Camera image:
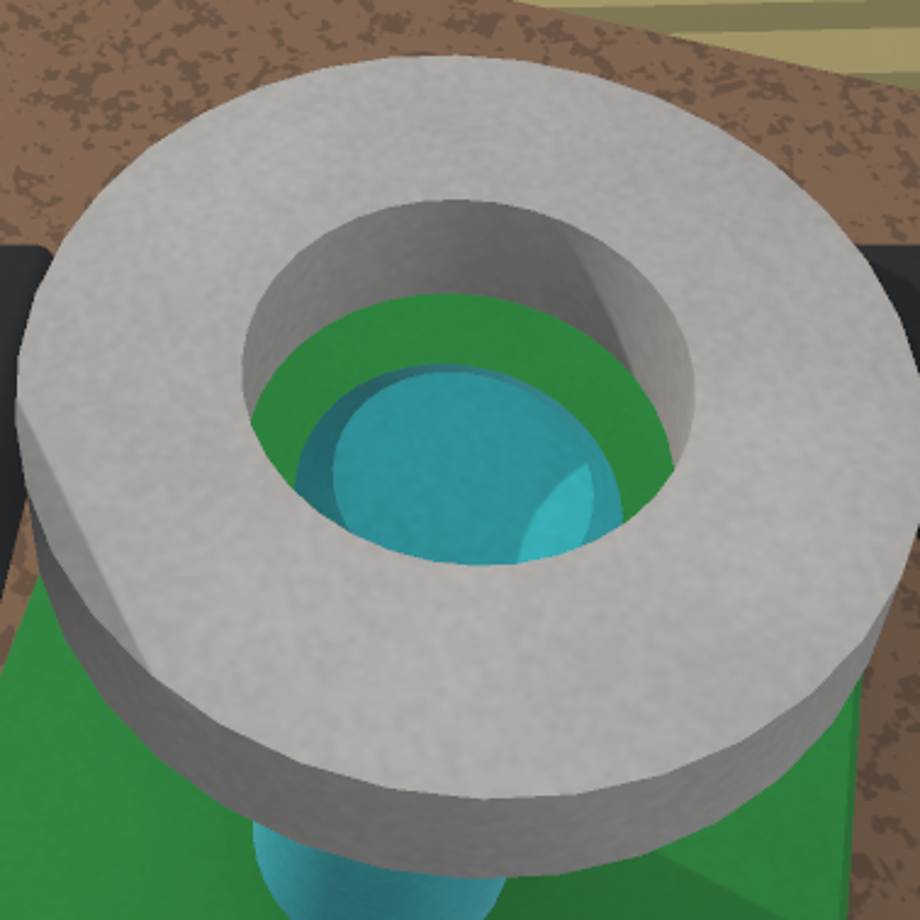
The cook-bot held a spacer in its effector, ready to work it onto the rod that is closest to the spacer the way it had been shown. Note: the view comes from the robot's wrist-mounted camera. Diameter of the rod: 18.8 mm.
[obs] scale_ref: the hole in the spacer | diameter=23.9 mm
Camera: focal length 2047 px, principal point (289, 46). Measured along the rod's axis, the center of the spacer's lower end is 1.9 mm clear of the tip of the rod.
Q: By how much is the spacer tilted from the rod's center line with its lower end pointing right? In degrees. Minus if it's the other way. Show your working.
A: Lower end at (458, 460)
10 mm back along its center line: (469, 349)
If it were straight, that would be at (482, 354)
The difference has a component of 13.9 px left
At about 19.27 px/mm, that's 13.9 / 19.27 = 0.7 mm
Its upper end leans asin(0.7 / 10) = 4° that way, so its lower end points right
Answer: +4

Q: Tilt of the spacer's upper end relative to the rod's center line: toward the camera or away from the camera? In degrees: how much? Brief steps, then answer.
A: Lower end at (458, 460)
10 mm back along its center line: (469, 349)
If it were straight, that would be at (482, 354)
The difference has a component of 2.2 px away from the camera
At about 15.39 px/mm, that's 2.2 / 15.39 = 0.1 mm
Its upper end leans asin(0.1 / 10) = 1° that way, so its lower end points toward the camera
Answer: Away, 1°
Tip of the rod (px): (463, 480)
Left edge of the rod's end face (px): (336, 447)
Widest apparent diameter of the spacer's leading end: 868 px
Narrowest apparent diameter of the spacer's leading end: 722 px
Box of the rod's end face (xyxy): [333, 372, 593, 597]
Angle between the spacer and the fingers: 63°
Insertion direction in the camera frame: [-0.07, 0.70, 0.71]
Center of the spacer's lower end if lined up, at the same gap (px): (467, 461)
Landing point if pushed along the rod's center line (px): (454, 478)
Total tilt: 4°
